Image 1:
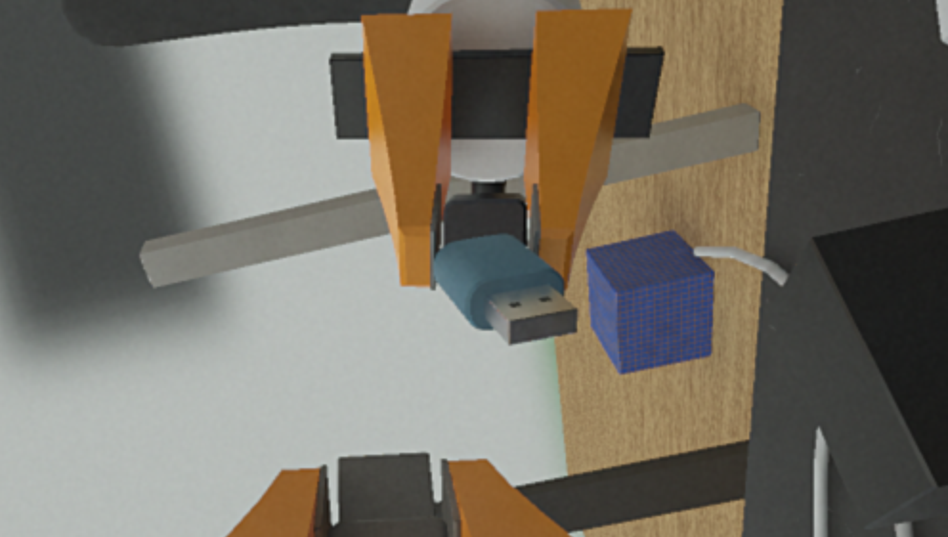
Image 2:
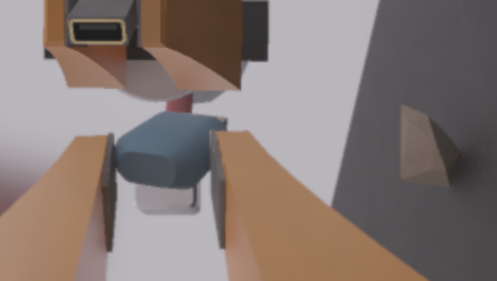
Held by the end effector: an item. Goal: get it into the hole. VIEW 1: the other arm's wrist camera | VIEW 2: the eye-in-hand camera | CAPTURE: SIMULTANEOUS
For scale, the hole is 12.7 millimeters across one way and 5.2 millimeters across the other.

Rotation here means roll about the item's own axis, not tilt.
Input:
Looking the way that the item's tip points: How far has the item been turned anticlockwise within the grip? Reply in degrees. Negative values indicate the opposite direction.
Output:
-4
